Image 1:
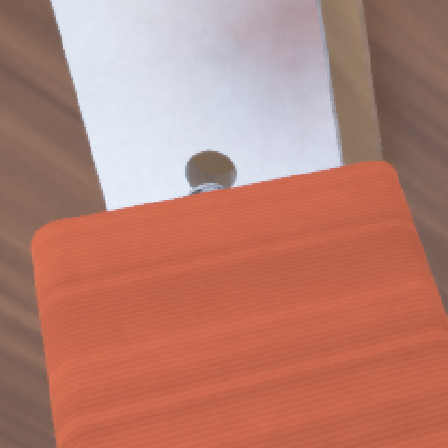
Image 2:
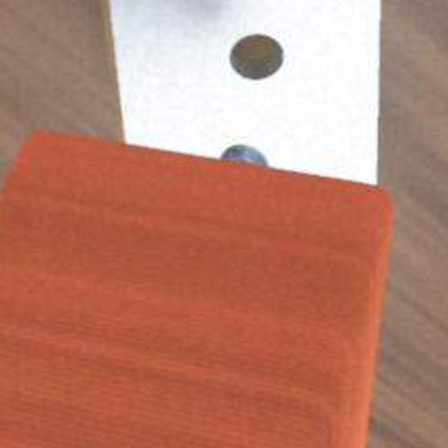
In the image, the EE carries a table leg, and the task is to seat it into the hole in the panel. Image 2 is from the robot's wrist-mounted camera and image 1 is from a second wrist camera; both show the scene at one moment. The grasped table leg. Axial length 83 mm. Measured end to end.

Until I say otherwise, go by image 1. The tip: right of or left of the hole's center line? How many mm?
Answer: 0.6 mm right
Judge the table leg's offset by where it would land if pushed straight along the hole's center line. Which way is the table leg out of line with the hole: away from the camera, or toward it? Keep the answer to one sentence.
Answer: It is out of line toward the camera.
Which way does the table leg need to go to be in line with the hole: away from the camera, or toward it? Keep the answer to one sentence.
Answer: It needs to go away from the camera.
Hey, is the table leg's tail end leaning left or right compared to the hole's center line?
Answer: right
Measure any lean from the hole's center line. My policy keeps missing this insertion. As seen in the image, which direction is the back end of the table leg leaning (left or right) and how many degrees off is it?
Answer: Right, 15 degrees
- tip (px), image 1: (207, 203)
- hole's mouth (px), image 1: (210, 173)
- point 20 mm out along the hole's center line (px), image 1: (186, 266)
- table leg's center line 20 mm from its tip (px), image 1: (233, 313)
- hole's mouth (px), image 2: (256, 57)
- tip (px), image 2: (244, 163)
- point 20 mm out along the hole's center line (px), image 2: (270, 157)
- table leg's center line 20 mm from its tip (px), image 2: (203, 282)
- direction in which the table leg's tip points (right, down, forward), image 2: [0.29, -0.44, 0.85]
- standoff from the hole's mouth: 14.8 mm
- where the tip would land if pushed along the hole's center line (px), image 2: (237, 90)
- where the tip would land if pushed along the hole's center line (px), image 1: (223, 140)
